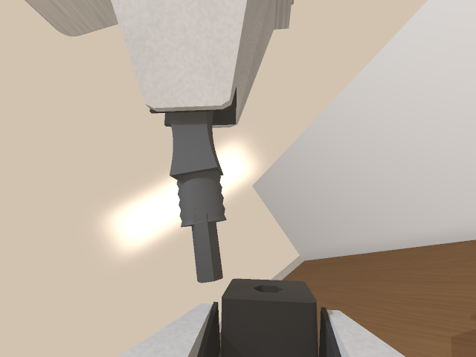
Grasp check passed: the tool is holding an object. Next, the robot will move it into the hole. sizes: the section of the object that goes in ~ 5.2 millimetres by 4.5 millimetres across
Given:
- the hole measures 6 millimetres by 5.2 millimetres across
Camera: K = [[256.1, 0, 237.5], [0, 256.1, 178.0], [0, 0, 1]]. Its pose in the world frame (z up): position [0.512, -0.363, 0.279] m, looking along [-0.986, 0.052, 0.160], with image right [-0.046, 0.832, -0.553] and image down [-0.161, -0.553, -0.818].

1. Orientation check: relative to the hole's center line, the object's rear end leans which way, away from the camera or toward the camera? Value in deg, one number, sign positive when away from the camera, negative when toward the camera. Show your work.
If it were straight, the object would be seen about 77° from end-on
It's seen about 82° from end-on
Its rear end leans 82 - 77 = 5° away from the camera, so its tip points toward the camera
So: 5

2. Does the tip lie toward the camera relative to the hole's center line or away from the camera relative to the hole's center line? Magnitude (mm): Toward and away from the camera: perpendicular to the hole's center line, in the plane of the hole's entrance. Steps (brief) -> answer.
Tip at (210,280), hole at (268,288)
Gap along the axis ≈ 2.1 mm
Pushed straight in, it lands at (209,291)
Its miss has a component of 3.9 px toward the camera
Scale that way ≈ 1.36 px/mm
Offset = 3.9 / 1.36 = 2.9 mm
So: 2.9 mm toward

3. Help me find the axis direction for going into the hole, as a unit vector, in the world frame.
[0.00, -0.57, -0.83]

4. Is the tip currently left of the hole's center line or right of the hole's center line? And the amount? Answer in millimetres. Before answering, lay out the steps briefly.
Tip at (210,280), hole at (268,288)
Gap along the axis ≈ 2.1 mm
Pushed straight in, it lands at (209,291)
Its miss has a component of 58.2 px left
Scale that way ≈ 5.02 px/mm
Offset = 58.2 / 5.02 = 11.6 mm
So: 11.6 mm left

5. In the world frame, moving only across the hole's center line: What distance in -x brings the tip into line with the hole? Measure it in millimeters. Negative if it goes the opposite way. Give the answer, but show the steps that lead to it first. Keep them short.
Move right ≈ 11.6 mm, along [-0.04, 0.82, -0.56]
Move away from the camera ≈ 2.8 mm, along [-1.00, -0.03, 0.02]
x: 11.6 × -0.04 + 2.8 × -1.0 = -3.3 mm
So: 3.3

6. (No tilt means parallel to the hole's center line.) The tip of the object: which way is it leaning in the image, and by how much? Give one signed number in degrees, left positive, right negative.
-9°

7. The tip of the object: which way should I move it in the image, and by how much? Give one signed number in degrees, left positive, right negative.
9°
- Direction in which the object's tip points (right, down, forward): [0.15, 0.96, -0.22]
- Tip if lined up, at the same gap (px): (268,277)
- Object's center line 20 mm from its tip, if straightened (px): (213,179)
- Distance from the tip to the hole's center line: 11.9 mm
